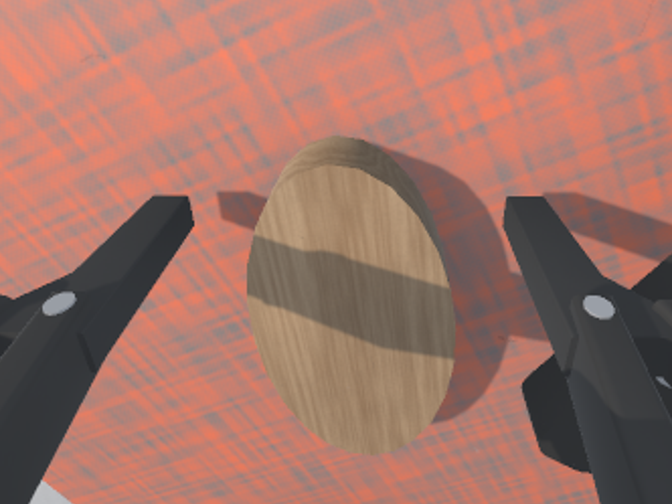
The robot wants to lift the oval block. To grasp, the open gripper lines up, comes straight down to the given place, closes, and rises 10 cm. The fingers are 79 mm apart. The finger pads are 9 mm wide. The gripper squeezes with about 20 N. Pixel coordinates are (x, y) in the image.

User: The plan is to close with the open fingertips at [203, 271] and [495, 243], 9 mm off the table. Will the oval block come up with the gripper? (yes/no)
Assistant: yes
